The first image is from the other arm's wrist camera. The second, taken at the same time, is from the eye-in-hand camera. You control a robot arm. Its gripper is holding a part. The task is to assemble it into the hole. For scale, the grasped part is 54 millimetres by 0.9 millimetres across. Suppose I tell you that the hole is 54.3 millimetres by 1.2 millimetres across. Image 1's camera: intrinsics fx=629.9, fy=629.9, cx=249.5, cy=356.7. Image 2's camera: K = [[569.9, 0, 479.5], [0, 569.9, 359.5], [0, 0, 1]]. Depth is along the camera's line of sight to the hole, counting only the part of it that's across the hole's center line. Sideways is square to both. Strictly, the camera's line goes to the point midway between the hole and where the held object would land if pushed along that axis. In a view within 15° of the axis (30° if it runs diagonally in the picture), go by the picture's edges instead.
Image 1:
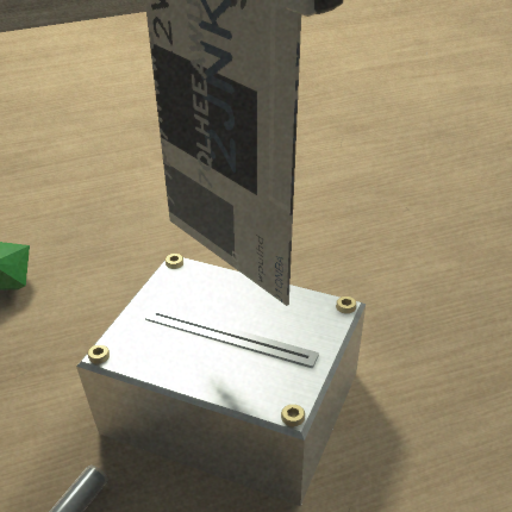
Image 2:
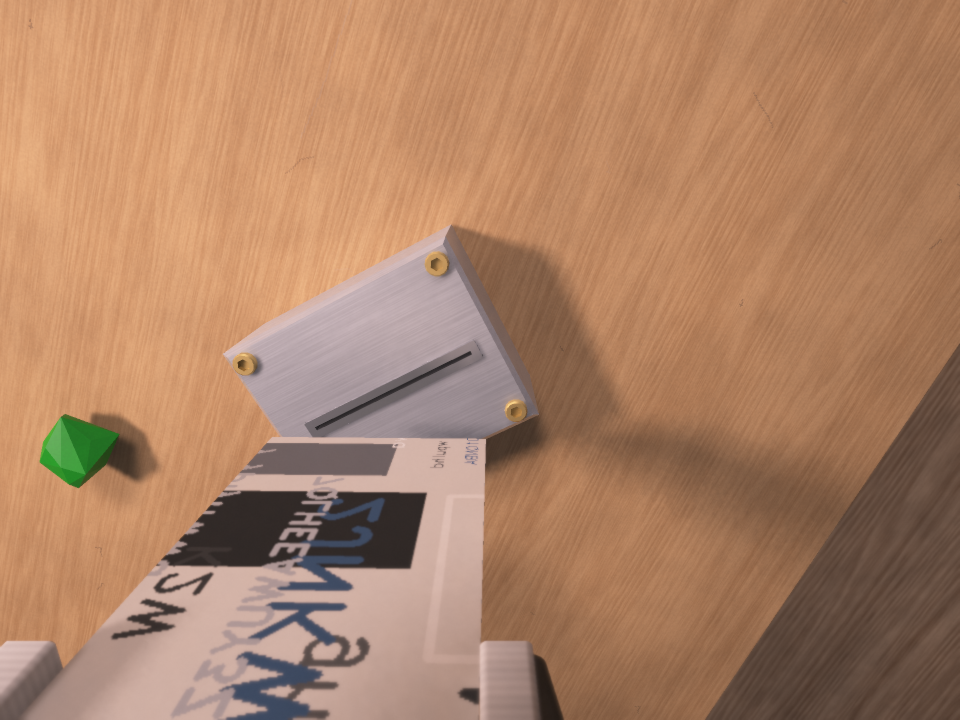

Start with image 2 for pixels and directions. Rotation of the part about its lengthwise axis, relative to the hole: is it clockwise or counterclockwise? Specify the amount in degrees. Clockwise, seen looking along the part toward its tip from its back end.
Clockwise, 27.2°
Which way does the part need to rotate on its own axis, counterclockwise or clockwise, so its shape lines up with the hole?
Counterclockwise
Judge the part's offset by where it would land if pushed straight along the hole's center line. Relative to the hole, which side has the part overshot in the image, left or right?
Right
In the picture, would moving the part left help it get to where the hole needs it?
Yes
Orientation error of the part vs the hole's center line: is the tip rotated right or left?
Right
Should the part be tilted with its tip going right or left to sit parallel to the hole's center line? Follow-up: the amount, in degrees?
Left, 1.9°
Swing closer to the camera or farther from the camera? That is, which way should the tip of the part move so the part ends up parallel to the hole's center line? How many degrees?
Closer, 1.7°
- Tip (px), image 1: (224, 259)
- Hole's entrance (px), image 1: (228, 334)
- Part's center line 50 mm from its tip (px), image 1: (216, 80)
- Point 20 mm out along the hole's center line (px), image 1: (225, 286)
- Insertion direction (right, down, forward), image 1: [0.03, 0.69, 0.72]
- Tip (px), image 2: (378, 439)
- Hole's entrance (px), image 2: (391, 391)
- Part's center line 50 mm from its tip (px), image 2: (321, 562)
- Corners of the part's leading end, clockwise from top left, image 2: (277, 436), (480, 438), (480, 441), (278, 439)
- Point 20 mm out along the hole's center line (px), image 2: (380, 419)
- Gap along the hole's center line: 31.0 mm
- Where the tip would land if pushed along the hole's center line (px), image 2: (396, 393)
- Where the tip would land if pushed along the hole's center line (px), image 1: (230, 337)
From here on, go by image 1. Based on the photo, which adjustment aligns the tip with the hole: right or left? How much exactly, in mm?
Left, 0.3 mm
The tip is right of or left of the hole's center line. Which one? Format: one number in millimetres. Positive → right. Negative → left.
0.3
